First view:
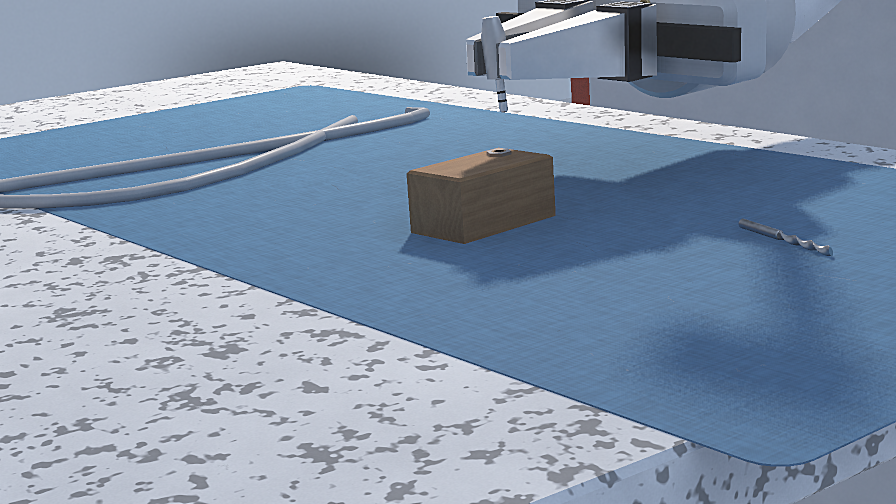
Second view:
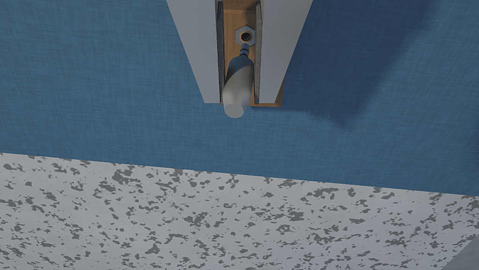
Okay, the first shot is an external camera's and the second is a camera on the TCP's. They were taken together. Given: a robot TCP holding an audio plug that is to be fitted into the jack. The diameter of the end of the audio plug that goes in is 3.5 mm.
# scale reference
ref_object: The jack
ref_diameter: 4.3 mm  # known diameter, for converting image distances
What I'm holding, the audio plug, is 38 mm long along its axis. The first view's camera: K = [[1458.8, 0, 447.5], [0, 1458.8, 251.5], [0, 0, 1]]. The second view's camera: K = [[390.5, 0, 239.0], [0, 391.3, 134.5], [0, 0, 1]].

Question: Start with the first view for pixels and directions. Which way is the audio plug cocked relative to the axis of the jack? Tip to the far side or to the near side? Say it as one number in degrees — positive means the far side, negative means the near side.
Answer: -2
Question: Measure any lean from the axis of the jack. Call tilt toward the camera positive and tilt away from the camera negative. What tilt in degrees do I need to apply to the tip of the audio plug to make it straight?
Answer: -2°
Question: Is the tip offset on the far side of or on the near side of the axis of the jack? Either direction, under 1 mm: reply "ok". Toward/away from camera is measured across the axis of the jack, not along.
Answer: Far side
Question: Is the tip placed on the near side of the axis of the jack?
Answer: No
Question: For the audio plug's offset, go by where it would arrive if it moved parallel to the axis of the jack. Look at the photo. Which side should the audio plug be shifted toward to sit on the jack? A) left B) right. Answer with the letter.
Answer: A
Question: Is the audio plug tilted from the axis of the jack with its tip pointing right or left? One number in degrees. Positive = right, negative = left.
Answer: 5
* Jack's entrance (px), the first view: (498, 151)
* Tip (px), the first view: (504, 111)
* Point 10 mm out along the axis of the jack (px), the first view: (497, 126)
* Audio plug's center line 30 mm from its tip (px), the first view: (493, 37)
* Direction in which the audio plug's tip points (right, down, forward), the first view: [0.15, 0.96, 0.22]
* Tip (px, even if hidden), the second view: (245, 46)
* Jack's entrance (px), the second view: (246, 36)
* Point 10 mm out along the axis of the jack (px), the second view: (245, 49)
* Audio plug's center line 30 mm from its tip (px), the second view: (236, 95)
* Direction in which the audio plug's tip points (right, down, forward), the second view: [0.11, -0.71, 0.70]
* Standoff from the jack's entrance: 15.1 mm
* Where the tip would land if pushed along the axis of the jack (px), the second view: (245, 27)
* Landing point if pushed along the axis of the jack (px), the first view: (506, 148)
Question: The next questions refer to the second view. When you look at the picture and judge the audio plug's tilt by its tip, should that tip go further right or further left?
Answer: The tip should go further left.
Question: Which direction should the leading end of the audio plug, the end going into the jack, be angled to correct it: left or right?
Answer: left
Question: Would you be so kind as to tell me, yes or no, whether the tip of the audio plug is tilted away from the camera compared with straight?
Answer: No
